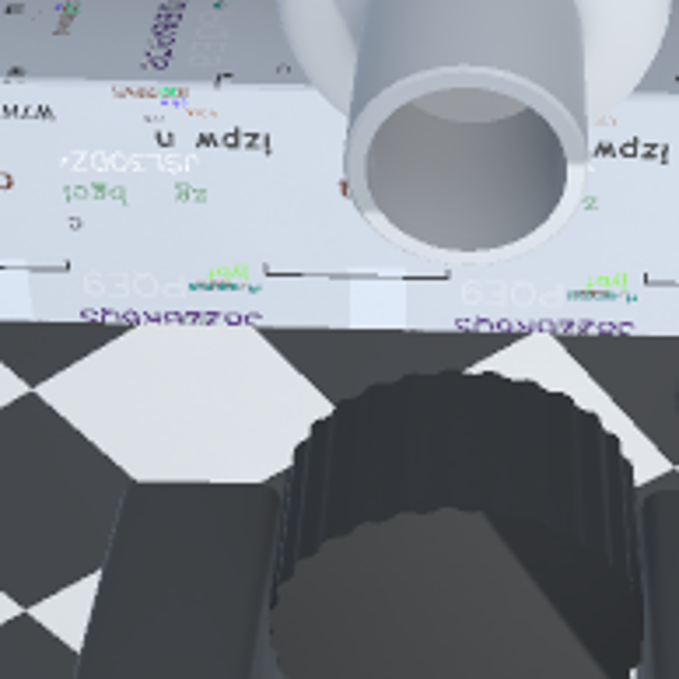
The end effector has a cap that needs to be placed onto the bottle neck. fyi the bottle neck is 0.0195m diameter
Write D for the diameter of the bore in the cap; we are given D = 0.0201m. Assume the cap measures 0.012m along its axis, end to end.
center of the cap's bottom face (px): [460, 496]
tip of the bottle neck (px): [466, 171]
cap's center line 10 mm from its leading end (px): [458, 610]
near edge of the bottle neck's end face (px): [470, 68]
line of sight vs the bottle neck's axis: 36°
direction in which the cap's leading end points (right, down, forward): [0.00, -0.59, 0.81]
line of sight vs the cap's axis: 48°
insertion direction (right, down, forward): [0.01, -0.55, 0.84]
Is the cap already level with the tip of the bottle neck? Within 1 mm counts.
no
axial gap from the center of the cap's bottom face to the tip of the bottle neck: 25.3 mm
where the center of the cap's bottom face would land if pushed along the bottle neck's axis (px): [469, 271]
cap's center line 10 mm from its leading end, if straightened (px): [456, 606]
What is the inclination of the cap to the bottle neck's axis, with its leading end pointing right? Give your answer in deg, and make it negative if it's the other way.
-1
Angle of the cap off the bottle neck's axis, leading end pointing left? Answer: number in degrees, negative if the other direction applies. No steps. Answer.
1
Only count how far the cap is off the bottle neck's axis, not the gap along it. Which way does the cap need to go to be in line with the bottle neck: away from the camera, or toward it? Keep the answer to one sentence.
It needs to go toward the camera.
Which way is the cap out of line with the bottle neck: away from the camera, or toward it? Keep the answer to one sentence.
It is out of line away from the camera.
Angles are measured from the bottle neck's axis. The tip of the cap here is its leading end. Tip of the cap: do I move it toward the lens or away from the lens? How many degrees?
Away from the lens, 3°
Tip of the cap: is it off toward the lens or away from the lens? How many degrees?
Toward the lens, 3°
